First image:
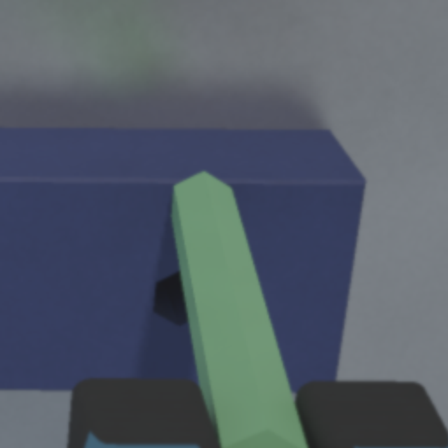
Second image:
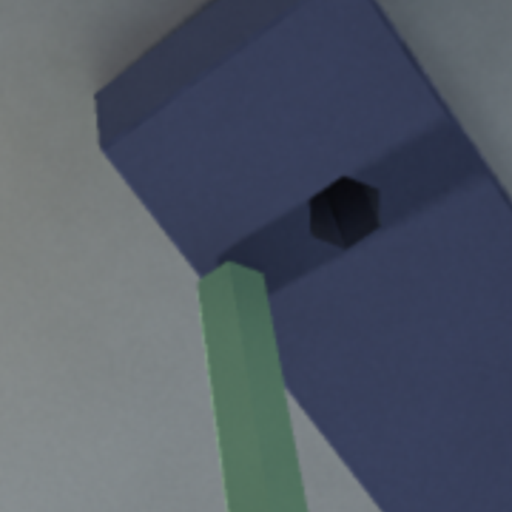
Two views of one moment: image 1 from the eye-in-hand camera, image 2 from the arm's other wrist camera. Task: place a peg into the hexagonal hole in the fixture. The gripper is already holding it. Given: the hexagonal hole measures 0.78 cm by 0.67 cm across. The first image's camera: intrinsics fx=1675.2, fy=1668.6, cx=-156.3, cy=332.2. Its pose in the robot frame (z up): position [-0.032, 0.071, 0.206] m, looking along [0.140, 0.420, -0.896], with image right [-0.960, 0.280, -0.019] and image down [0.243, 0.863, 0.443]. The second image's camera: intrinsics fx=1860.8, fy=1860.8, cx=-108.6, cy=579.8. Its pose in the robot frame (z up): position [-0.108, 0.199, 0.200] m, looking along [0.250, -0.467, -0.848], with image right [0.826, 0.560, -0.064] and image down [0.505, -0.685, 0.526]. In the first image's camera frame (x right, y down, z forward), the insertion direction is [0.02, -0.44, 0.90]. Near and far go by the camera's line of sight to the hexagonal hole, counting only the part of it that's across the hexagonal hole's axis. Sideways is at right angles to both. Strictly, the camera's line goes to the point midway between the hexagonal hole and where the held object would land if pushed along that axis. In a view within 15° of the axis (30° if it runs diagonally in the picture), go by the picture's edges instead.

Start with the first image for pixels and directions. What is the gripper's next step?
Swing the peg's tail end 4° right and 7° away from the camera, pivoting on its tip. Move the peg 6 mm left and 12 mm away from the camera. Then push it straight in.
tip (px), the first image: (201, 202)
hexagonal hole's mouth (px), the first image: (182, 297)
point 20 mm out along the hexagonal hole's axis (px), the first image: (212, 374)
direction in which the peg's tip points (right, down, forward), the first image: [0.13, -0.36, 0.92]
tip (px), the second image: (230, 293)
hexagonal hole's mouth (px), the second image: (344, 212)
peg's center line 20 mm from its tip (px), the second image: (249, 407)
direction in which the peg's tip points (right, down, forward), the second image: [0.05, -0.64, 0.77]
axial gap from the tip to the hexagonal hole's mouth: 2 mm
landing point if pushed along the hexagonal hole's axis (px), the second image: (228, 285)
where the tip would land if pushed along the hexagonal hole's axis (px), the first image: (198, 195)
